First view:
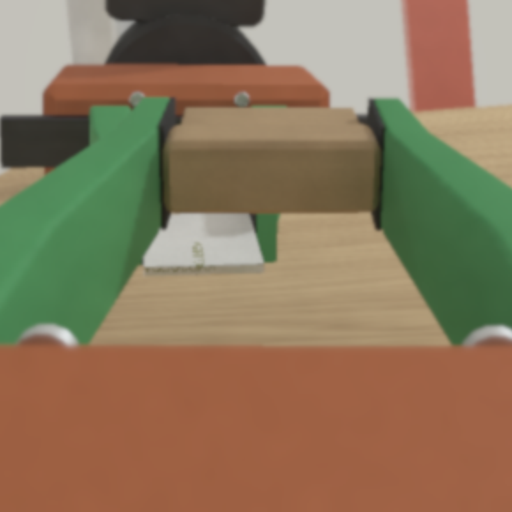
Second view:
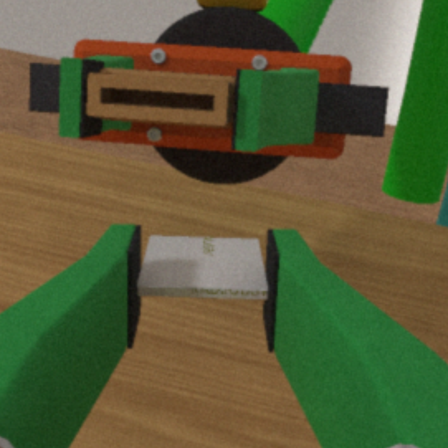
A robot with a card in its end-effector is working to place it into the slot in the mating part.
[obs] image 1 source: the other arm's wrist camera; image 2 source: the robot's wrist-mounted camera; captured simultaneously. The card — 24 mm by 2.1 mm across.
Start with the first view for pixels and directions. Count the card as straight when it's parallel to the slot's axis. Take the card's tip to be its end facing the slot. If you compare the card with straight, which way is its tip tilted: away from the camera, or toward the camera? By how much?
Toward the camera, 6 degrees

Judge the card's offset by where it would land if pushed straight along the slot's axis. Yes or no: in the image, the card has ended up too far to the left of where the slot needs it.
Yes

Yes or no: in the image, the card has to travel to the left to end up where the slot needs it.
No

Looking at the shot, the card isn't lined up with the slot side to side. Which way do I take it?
Right

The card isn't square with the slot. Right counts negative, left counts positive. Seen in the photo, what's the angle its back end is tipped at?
6°

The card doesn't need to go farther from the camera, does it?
No, it doesn't.

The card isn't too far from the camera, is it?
Yes, it is.
